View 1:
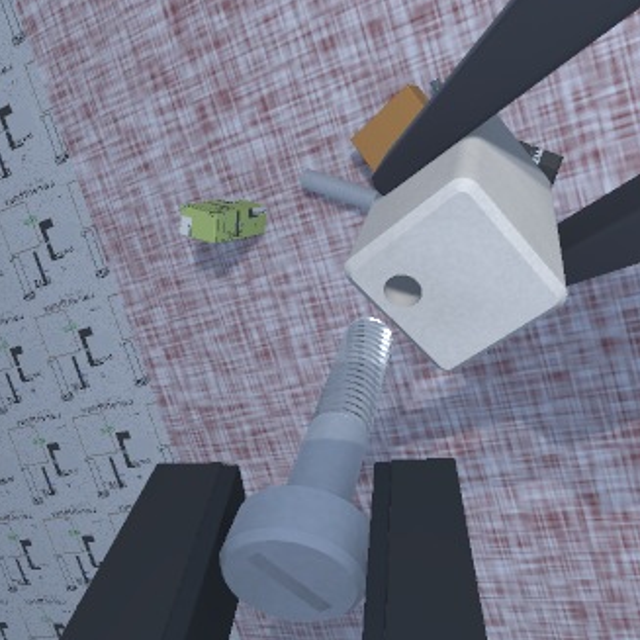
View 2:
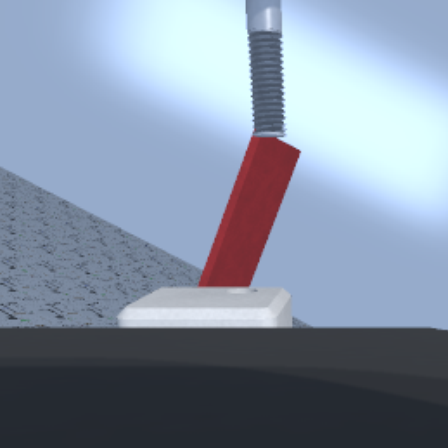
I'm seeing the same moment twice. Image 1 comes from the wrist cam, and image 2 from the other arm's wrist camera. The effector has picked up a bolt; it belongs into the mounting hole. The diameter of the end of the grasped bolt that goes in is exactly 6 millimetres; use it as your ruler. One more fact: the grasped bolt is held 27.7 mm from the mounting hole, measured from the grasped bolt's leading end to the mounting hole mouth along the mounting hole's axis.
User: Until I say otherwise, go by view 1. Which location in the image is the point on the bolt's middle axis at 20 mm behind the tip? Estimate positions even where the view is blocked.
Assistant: x=327, y=468

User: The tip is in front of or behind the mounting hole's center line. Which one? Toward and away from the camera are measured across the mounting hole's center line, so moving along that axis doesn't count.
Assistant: In front

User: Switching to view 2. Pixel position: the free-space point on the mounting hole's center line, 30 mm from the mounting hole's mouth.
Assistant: x=231, y=124

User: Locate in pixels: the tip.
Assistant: x=269, y=136

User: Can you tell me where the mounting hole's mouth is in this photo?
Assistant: x=241, y=290

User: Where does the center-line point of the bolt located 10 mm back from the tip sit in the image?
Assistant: x=266, y=72

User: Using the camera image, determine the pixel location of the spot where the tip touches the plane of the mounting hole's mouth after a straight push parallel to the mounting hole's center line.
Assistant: x=277, y=297

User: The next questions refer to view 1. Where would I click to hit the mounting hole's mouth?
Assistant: x=402, y=291

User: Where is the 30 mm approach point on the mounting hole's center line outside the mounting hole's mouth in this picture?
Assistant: x=368, y=419

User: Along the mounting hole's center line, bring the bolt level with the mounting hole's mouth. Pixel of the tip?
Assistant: x=403, y=231

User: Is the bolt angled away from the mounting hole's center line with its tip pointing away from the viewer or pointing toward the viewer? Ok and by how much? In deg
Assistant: 1 deg toward

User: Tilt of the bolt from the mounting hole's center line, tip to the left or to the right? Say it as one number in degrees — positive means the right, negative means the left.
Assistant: 0

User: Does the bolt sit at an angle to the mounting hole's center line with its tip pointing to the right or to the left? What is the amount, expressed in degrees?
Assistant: 0 deg

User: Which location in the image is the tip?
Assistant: x=370, y=336

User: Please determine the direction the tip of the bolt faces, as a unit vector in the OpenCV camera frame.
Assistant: [0.09, -0.54, 0.84]

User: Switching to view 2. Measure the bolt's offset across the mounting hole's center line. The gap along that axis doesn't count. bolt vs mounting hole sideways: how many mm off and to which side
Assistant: 7 mm, right
